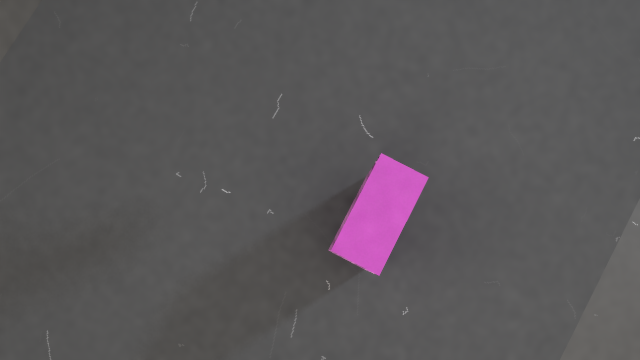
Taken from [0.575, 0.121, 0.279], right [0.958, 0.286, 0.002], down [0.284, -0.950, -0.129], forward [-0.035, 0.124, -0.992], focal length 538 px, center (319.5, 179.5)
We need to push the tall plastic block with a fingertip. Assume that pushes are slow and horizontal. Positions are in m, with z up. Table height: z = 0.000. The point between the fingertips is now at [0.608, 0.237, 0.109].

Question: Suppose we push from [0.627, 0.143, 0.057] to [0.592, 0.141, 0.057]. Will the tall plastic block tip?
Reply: Yes
